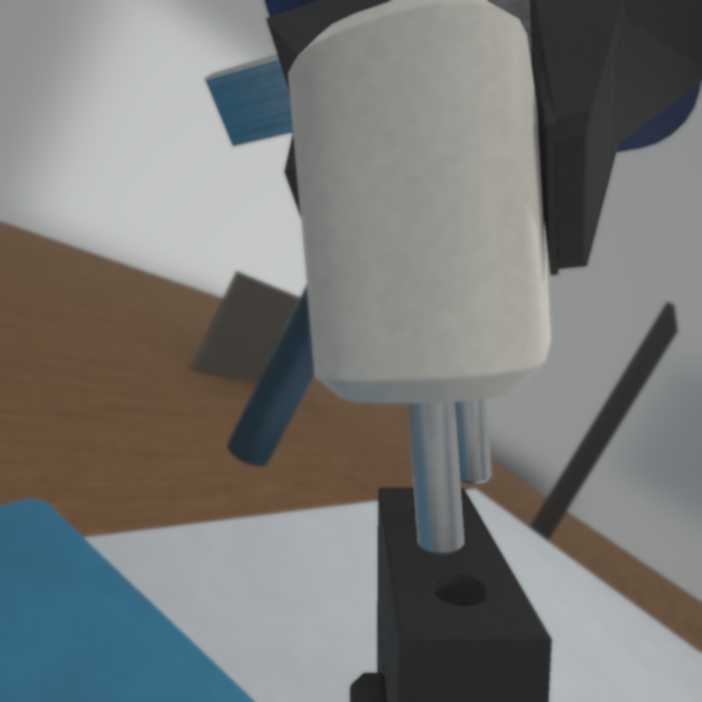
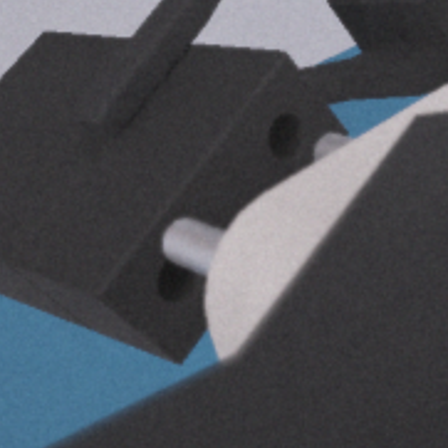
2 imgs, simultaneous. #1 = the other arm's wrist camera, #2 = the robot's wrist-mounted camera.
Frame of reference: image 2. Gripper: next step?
Swing the held power adapter's back end 5 degrees up in the image and 3 degrees toward the camera, pivoting on its tip. Turn it 23 degrees counterclockwise, as seen from its back end. Move the held power adapter 1.7 mm down in the image and 1.2 mm away from the camera. Then guide it straight in.
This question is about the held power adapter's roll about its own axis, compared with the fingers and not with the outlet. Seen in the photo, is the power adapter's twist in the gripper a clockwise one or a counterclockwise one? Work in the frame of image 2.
It's a clockwise twist.
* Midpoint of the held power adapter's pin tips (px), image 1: [460, 507]
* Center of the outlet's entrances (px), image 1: [440, 540]
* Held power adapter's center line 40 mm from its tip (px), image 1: [435, 143]
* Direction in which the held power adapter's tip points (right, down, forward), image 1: [0.08, 0.99, 0.07]
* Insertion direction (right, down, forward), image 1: [0.00, 0.99, 0.12]
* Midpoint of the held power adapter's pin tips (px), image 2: [257, 193]
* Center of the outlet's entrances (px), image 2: [236, 206]
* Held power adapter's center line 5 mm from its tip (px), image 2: [291, 204]
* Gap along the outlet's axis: 4.3 mm
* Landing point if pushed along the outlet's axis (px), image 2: [230, 187]
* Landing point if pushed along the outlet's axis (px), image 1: [459, 544]
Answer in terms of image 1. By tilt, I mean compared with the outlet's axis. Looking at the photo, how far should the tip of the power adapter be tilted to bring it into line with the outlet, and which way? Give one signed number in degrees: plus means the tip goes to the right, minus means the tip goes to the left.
-5°
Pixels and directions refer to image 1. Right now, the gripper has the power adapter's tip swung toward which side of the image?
Right
